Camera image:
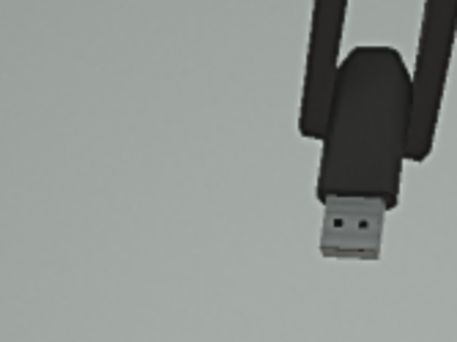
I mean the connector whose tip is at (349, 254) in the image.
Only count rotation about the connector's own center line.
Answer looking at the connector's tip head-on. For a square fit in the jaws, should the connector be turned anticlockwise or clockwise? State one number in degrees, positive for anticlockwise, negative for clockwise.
-19

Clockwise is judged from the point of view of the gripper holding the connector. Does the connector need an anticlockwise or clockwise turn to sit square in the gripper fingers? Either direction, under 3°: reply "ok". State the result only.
anticlockwise
